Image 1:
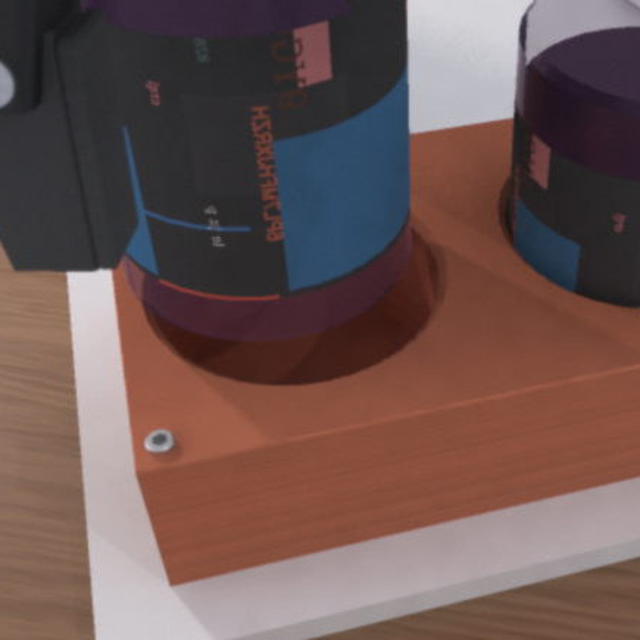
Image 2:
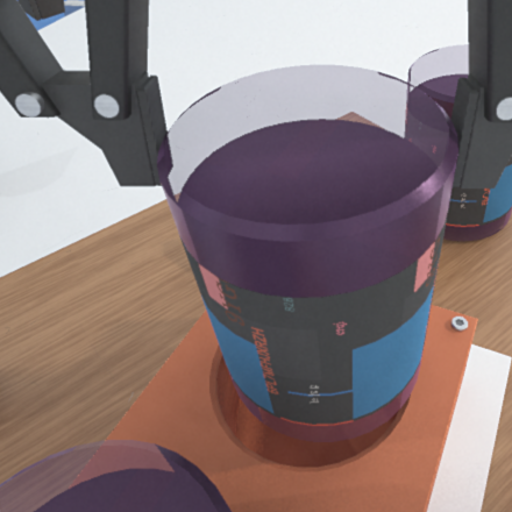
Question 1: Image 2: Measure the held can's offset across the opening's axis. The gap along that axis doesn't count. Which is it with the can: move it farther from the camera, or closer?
Move it closer to the camera, 2.1 mm.
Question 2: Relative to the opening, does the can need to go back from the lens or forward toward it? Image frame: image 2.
Forward toward the lens, 2.1 mm.
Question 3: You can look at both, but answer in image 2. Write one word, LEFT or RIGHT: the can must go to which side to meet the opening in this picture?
LEFT
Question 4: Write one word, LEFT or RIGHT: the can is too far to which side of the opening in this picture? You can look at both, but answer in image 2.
RIGHT
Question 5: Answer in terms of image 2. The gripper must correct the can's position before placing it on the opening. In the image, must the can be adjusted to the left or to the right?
To the left
